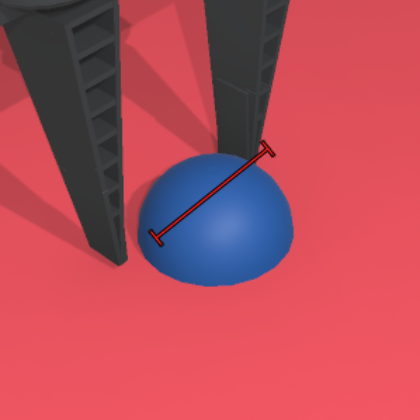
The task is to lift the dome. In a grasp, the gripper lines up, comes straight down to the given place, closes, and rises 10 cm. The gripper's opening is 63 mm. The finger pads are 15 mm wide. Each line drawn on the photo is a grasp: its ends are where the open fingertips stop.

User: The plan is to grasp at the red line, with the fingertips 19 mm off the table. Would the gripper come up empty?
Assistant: Yes
